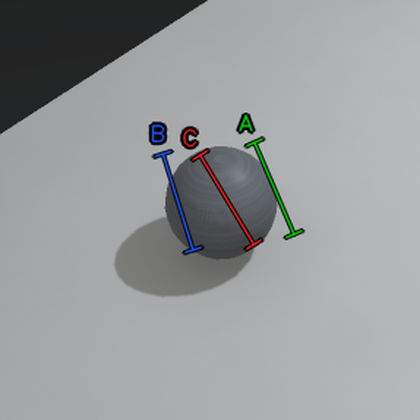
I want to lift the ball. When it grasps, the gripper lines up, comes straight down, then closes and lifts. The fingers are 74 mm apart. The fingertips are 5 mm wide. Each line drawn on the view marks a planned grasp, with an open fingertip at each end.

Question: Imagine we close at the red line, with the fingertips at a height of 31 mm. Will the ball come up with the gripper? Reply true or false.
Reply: true
